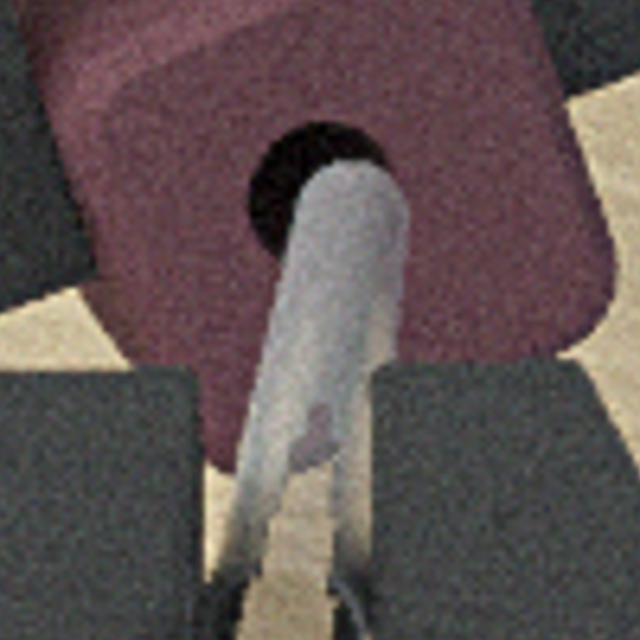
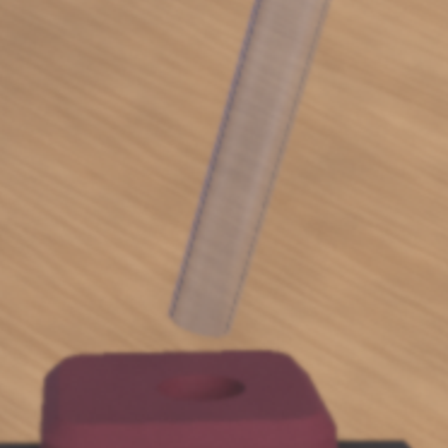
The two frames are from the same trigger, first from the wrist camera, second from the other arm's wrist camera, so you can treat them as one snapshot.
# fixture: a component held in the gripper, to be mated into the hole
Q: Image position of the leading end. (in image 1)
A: [352, 217]

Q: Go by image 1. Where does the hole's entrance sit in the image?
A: [322, 197]

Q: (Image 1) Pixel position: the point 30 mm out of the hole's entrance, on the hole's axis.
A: [463, 327]

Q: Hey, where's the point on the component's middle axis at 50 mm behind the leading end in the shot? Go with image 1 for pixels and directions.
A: [317, 434]

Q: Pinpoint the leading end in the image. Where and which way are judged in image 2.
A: [199, 322]

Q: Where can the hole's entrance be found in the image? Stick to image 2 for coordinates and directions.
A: [201, 387]

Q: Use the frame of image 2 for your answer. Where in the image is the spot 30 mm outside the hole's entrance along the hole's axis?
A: [200, 85]

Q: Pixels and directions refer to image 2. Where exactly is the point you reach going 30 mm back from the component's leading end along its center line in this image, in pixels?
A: [285, 25]

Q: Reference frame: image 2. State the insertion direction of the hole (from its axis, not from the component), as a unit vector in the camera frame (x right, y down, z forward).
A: [-0.01, 0.91, 0.41]

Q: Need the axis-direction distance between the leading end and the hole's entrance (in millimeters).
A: 7 mm

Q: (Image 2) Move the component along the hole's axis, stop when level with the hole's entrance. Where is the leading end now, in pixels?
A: [199, 388]

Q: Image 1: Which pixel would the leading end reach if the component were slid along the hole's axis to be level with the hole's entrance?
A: [322, 190]

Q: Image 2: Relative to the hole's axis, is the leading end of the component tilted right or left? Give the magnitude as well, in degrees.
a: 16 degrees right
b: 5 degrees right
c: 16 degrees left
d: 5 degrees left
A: c

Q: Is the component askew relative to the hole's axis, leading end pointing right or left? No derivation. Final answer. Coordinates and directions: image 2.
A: Left

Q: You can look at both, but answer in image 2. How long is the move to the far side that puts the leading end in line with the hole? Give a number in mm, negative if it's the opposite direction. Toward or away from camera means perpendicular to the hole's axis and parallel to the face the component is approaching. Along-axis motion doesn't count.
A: 0

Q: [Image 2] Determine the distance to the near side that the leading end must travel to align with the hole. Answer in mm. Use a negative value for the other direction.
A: 0

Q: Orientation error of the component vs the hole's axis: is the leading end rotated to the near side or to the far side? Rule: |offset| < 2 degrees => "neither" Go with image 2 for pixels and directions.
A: Far side

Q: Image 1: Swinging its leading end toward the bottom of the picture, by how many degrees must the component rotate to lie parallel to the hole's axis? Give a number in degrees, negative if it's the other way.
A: -2

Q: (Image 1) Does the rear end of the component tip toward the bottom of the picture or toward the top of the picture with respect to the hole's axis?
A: Up
